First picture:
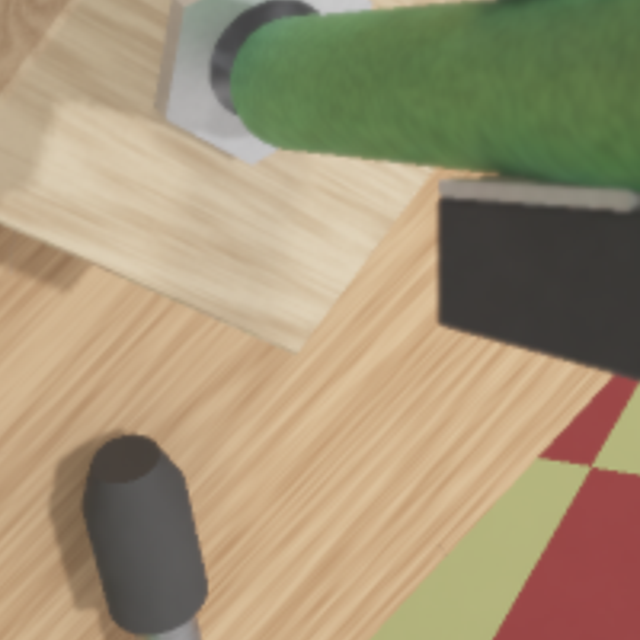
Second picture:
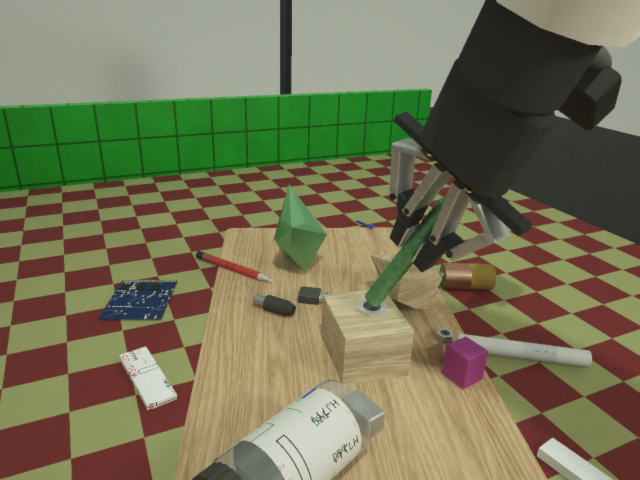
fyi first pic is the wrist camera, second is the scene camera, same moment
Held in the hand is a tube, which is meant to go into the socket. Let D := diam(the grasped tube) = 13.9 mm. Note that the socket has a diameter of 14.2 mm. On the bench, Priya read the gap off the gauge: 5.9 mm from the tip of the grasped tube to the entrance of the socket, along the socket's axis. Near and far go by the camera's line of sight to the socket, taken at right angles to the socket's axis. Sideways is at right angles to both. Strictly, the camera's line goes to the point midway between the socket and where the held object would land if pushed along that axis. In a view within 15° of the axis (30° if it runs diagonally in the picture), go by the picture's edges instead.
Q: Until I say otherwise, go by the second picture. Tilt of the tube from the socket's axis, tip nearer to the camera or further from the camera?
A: further
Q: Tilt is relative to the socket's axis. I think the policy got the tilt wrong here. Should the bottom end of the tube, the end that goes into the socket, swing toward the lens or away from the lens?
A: toward
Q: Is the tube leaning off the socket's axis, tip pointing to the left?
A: yes
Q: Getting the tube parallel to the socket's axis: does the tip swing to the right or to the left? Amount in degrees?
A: right, 27°
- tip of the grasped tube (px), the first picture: (296, 83)
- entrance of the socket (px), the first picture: (271, 59)
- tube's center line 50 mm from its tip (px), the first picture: (492, 85)
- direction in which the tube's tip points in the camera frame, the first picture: [-0.45, 0.02, 0.89]
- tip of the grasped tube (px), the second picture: (372, 299)
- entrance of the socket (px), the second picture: (371, 306)
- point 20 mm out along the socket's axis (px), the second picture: (373, 283)
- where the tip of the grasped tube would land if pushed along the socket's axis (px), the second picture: (372, 306)
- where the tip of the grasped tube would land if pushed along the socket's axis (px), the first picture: (271, 59)
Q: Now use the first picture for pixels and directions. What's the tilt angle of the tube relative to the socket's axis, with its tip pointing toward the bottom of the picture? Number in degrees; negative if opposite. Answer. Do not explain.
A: +12
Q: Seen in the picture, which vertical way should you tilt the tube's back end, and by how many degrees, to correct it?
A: Down, 12°
